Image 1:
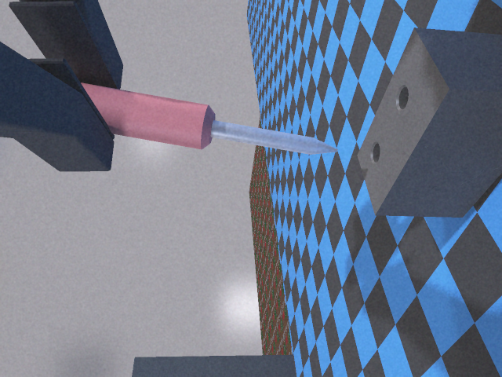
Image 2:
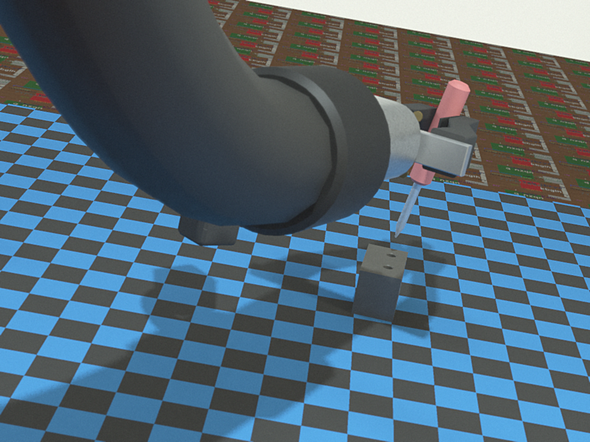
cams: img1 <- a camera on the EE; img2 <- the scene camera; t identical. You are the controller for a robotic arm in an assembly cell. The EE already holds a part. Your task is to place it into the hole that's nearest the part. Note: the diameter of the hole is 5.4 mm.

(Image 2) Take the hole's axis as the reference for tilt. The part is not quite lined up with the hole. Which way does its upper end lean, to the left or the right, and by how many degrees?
To the right, 10°
